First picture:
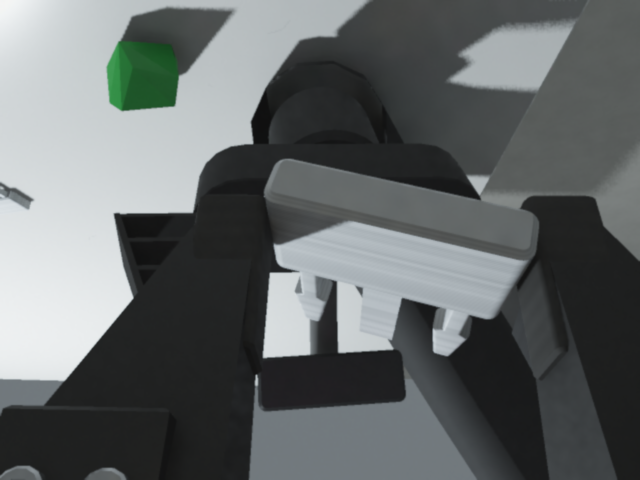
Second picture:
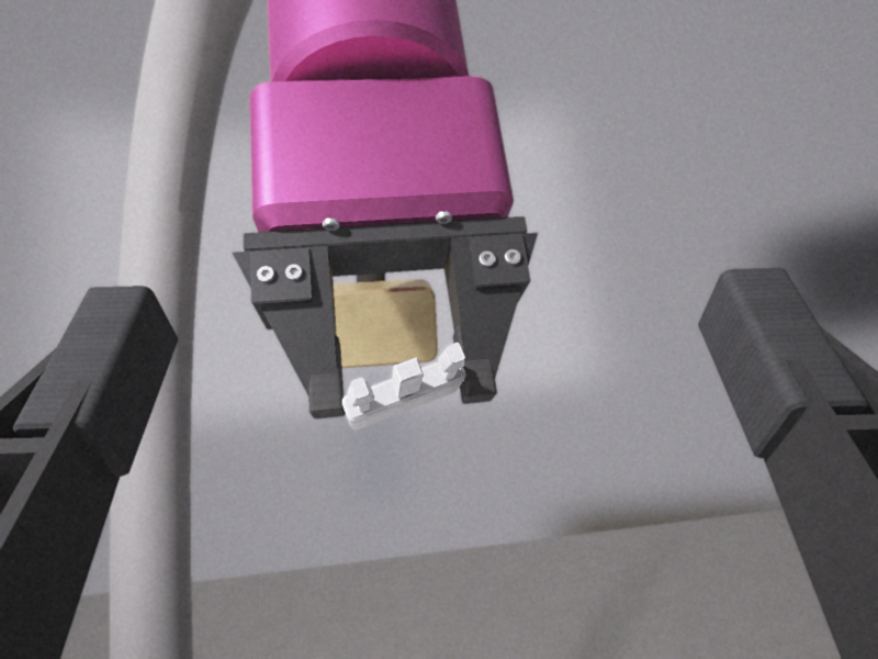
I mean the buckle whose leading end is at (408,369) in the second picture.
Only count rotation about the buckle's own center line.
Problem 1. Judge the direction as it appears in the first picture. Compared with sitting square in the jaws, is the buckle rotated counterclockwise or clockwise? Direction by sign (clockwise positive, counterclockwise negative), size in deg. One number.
+15.2

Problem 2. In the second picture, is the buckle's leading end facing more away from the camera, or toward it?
Toward
